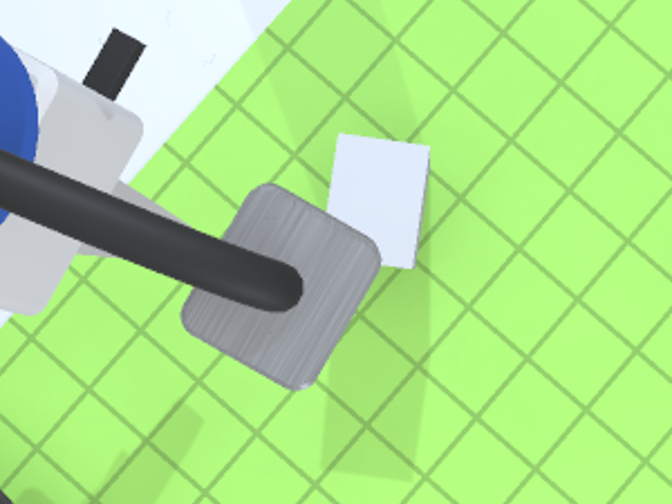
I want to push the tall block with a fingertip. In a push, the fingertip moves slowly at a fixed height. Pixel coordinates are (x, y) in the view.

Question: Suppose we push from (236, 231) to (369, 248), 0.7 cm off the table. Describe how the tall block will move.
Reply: It slides, and turns counterclockwise by about 20° (seen from above).
